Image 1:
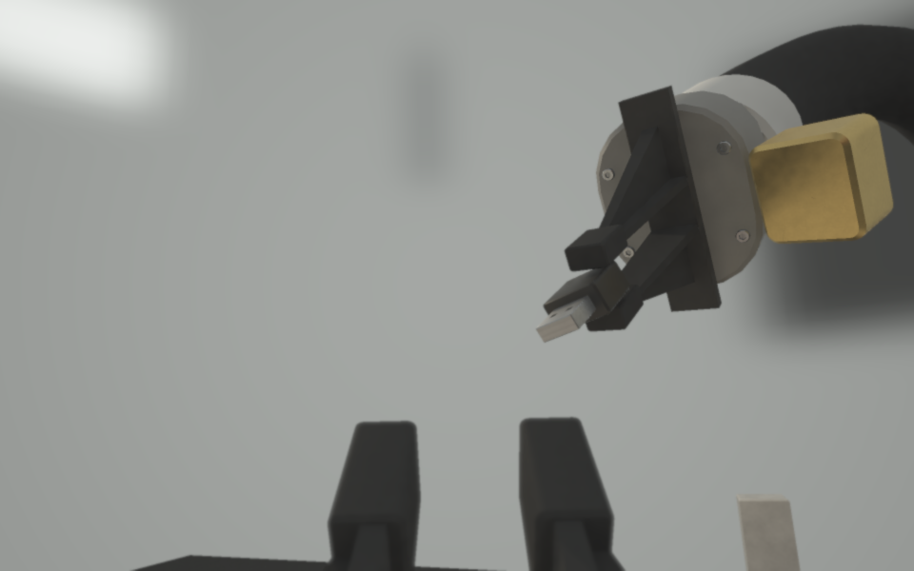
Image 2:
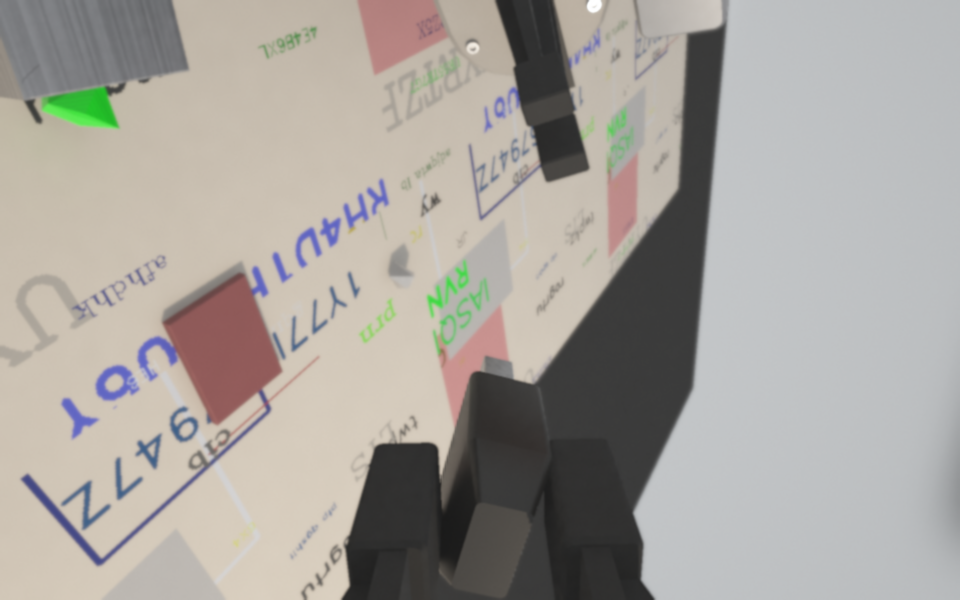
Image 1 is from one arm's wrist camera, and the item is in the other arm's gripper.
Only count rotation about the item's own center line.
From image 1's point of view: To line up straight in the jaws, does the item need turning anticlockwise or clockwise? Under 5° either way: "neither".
clockwise
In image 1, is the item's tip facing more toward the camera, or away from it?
toward
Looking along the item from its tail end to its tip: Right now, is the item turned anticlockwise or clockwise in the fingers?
clockwise
